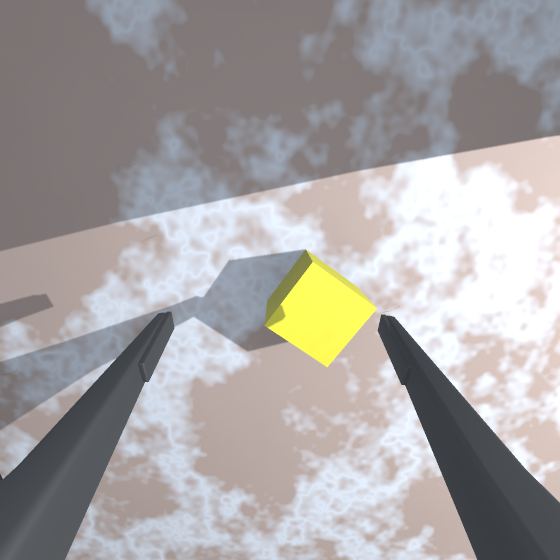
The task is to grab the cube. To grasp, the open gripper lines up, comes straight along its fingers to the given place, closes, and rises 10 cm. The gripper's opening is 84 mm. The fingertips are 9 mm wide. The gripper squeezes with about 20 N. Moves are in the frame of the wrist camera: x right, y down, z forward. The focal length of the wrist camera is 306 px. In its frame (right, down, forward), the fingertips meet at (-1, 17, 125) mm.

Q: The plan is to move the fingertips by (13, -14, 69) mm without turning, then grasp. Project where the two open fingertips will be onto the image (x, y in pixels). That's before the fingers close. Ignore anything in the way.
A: (231, 284) and (364, 286)

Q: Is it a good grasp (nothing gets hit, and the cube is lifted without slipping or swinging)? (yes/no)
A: yes

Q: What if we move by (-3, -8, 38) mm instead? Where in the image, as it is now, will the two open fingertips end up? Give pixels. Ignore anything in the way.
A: (192, 294) and (350, 297)

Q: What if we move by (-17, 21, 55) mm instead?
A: (178, 343) and (320, 345)

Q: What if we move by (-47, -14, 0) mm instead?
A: (58, 284) and (264, 287)

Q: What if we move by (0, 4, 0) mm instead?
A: (173, 330) and (379, 333)

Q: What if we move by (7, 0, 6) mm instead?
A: (193, 317) and (390, 320)

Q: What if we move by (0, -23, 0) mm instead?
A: (173, 263) and (379, 266)

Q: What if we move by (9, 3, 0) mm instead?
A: (196, 327) and (401, 330)

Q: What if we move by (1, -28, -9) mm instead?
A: (168, 249) and (389, 252)
